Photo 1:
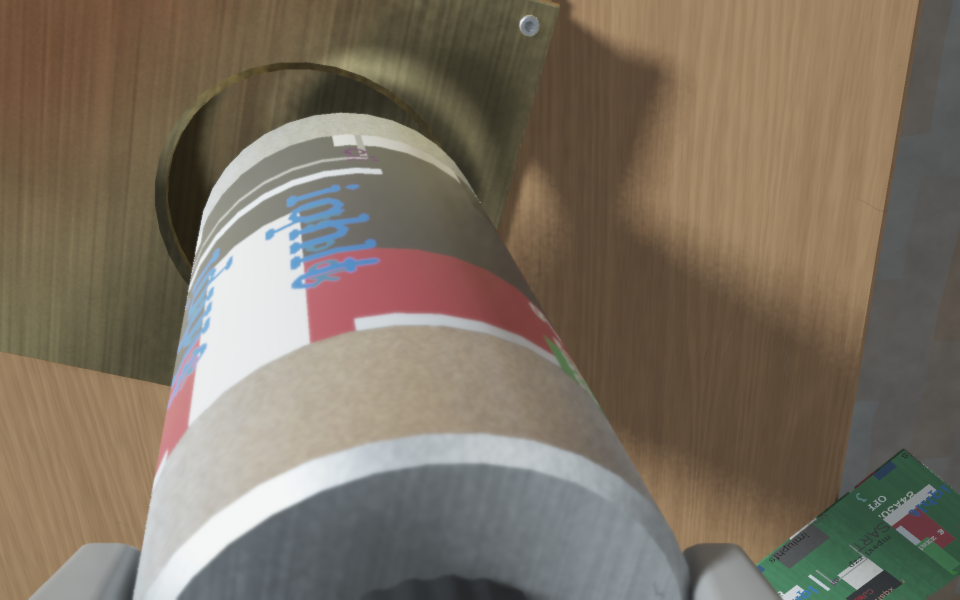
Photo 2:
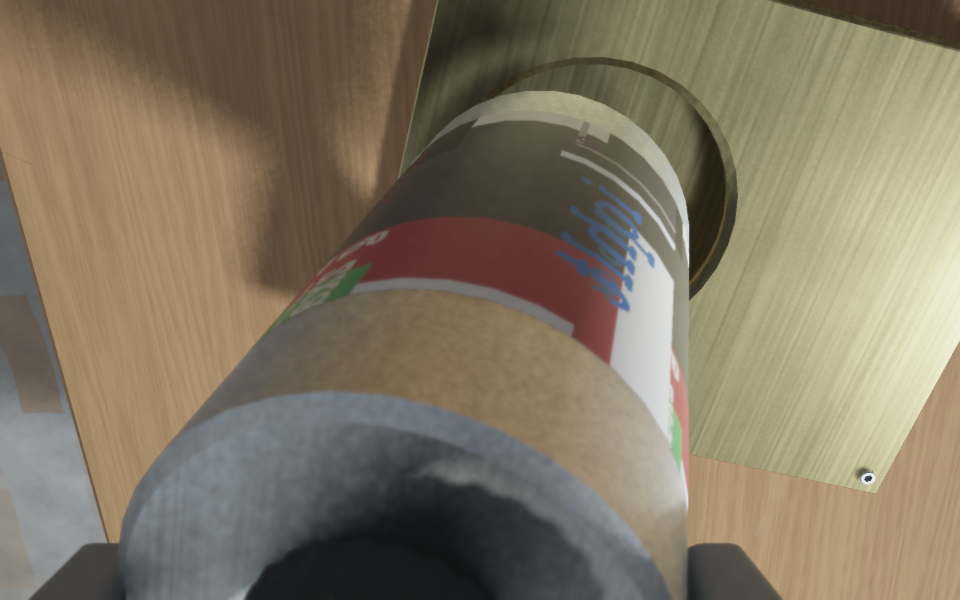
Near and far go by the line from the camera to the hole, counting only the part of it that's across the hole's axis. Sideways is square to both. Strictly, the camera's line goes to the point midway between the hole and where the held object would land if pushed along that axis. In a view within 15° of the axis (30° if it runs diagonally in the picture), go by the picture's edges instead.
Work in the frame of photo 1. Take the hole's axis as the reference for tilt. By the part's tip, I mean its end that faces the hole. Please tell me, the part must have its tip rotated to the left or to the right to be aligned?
To the right.
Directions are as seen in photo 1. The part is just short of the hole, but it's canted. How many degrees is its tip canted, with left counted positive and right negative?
+11°
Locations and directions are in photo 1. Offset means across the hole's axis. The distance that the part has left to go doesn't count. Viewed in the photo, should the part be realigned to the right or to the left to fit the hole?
Left
